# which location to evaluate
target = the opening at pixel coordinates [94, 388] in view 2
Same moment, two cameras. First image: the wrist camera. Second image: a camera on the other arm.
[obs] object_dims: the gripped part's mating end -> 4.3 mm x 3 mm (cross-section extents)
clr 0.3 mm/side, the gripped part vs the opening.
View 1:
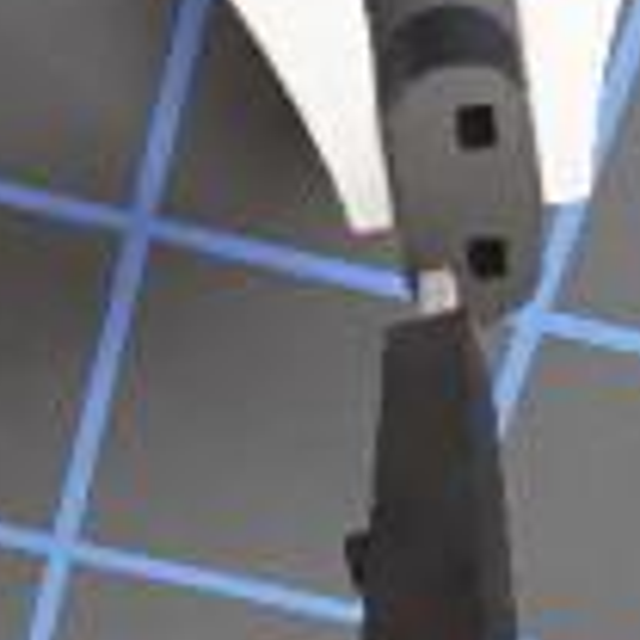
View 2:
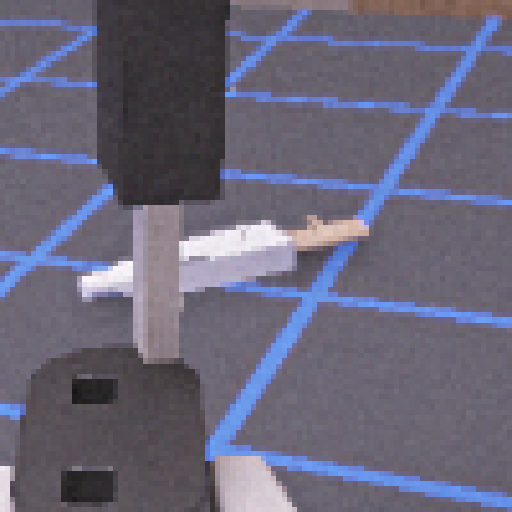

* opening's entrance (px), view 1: (488, 259)
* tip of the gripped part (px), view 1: (439, 288)
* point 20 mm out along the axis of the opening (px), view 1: (505, 360)
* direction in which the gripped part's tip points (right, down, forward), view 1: [0.09, -0.41, 0.91]
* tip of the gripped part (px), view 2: (156, 349)
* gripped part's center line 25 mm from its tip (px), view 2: (158, 64)
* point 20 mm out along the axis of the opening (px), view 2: (81, 161)
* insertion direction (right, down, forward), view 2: [0.07, 0.97, 0.25]
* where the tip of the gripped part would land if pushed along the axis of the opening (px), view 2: (157, 379)
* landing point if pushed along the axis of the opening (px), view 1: (438, 276)
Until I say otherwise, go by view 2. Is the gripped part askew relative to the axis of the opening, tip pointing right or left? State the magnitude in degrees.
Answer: left, 3 deg
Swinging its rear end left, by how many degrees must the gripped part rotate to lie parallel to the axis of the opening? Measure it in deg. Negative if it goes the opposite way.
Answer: +3
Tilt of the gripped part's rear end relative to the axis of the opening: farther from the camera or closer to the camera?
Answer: closer
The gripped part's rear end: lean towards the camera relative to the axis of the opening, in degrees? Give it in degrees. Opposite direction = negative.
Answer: +3
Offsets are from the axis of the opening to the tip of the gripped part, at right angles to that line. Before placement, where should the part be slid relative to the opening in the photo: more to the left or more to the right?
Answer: It should be slid more to the left.
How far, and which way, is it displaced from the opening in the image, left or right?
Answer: 5.4 mm right
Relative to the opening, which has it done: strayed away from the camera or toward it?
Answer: away
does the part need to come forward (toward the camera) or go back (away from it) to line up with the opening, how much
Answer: forward, 1.2 mm
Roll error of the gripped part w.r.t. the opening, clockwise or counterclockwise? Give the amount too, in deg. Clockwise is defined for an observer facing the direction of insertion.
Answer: Unclear from this view: somewhere between 10 deg clockwise and 30 deg counterclockwise. A closer look or another angle would help.
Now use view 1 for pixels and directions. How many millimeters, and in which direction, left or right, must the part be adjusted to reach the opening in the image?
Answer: 5.4 mm, right
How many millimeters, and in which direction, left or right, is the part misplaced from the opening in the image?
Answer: 5.4 mm, left
